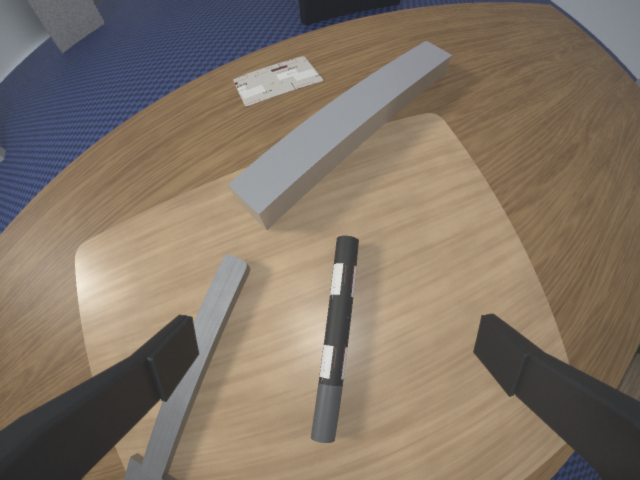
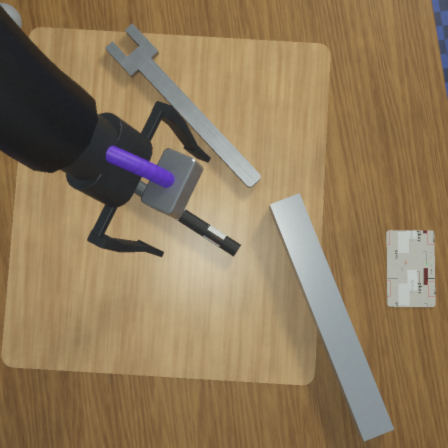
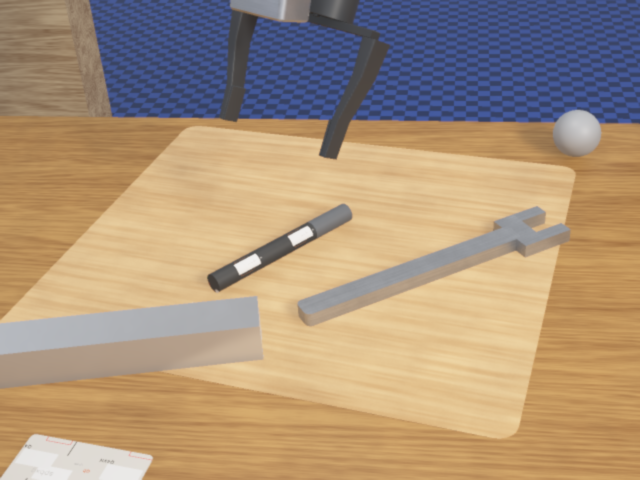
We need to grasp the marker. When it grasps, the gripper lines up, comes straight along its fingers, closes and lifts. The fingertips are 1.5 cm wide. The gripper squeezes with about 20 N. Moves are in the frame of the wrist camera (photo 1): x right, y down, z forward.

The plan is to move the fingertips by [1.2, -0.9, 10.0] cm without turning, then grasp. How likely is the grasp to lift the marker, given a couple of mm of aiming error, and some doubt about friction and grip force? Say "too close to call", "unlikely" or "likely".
too close to call

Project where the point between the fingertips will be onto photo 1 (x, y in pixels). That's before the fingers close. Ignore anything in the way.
[347, 276]

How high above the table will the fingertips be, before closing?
1.5 cm

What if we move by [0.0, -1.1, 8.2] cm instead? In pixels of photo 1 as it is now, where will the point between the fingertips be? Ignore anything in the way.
[330, 276]

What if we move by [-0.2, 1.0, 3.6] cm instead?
[329, 335]

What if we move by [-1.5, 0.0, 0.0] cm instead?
[292, 342]

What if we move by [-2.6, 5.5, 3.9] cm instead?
[281, 413]
